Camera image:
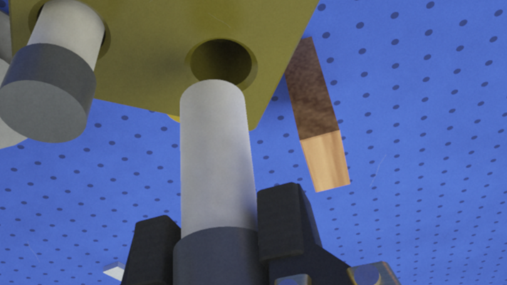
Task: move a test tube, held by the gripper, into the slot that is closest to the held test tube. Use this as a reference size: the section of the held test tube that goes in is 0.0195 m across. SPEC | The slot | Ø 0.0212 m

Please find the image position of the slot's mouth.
x=220, y=68
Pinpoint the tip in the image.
x=212, y=101
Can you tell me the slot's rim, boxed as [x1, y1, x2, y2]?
[189, 42, 252, 91]
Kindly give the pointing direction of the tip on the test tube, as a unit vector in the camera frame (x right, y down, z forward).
[-0.07, -0.81, 0.58]
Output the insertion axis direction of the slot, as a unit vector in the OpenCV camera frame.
[0.00, -0.79, 0.62]
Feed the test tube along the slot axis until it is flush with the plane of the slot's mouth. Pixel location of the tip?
x=213, y=56
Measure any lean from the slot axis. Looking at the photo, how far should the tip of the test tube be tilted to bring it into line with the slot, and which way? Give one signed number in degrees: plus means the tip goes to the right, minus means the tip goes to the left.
4.2°
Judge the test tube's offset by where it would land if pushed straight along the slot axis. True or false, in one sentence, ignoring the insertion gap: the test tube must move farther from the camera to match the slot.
True, it must move farther from the camera.
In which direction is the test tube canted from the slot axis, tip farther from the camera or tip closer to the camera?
Closer
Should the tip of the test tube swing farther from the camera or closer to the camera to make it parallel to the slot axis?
Farther
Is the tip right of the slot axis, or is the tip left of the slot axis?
Left
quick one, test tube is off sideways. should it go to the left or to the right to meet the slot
to the right
